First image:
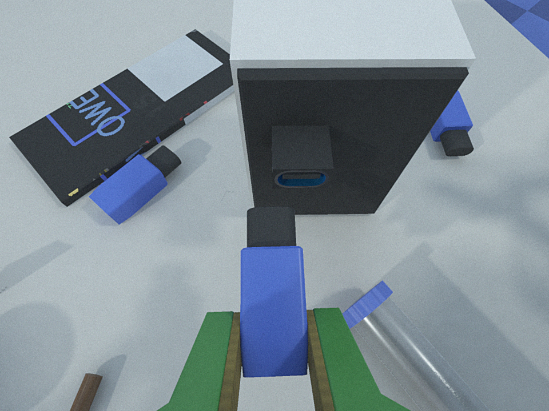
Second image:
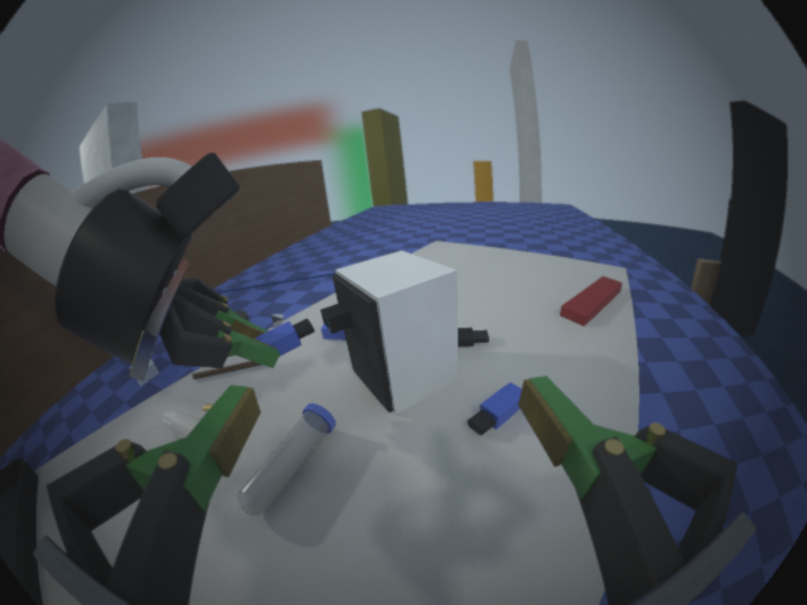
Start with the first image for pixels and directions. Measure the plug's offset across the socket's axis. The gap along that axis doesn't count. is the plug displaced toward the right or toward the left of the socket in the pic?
toward the left

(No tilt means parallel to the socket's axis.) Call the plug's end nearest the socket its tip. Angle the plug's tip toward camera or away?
away

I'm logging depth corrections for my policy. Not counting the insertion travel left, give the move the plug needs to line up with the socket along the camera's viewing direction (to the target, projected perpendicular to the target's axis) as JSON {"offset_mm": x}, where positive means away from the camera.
{"offset_mm": -3}

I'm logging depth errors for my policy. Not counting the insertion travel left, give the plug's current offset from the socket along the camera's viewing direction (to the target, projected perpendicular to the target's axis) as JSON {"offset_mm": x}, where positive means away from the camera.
{"offset_mm": 3}
